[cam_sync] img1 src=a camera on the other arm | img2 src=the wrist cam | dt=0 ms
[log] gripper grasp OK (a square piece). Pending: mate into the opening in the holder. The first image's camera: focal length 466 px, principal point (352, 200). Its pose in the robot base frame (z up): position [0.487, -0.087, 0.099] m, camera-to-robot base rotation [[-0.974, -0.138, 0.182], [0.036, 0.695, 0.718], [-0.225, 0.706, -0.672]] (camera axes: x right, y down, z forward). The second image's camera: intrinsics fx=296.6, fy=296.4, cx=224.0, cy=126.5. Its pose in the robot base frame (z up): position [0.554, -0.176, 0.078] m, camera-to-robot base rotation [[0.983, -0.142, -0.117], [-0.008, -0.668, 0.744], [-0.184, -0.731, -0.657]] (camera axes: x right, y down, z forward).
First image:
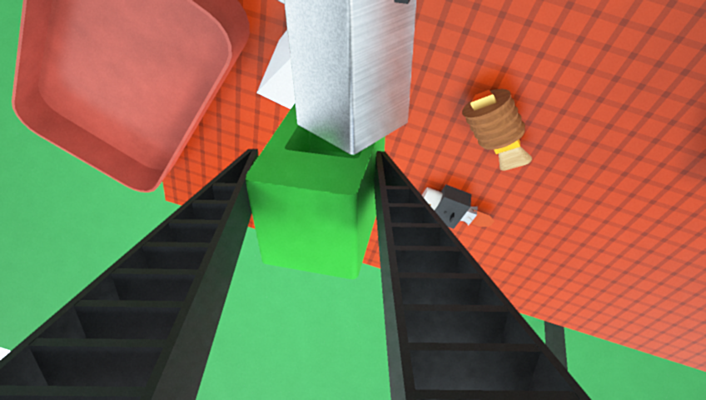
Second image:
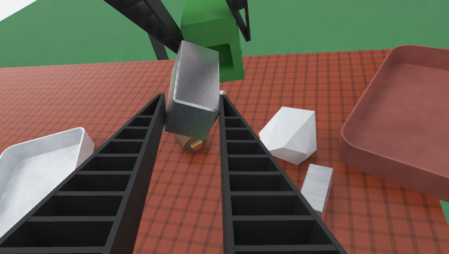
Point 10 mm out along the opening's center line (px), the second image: (214, 70)
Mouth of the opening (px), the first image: (330, 133)
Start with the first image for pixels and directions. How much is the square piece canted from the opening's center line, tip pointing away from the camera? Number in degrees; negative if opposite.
0
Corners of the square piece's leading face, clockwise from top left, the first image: (300, 125), (352, 99), (404, 124), (352, 155)
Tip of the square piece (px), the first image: (352, 125)
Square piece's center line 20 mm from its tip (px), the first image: (351, 66)
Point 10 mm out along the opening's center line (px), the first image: (329, 108)
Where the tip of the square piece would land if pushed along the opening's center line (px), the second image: (195, 51)
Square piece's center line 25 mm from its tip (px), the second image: (193, 84)
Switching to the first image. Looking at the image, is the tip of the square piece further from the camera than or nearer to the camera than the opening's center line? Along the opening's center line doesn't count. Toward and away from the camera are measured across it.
Nearer
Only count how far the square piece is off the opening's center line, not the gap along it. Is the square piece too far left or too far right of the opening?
right
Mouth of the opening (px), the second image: (214, 62)
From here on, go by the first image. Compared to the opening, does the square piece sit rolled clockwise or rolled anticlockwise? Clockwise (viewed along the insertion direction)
Clockwise
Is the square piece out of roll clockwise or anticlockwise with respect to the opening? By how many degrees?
31° clockwise
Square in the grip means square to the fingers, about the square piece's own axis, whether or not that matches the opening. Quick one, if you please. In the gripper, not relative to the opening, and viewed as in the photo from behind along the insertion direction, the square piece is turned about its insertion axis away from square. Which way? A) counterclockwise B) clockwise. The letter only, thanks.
B
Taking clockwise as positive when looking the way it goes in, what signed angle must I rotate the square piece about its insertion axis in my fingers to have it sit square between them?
-19°
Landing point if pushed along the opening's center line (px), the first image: (353, 155)
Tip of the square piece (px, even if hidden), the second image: (195, 60)
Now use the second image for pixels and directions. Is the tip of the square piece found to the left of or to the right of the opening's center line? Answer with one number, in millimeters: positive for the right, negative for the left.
-14
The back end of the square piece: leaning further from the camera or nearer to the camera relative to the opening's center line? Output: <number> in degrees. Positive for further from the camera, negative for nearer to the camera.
0
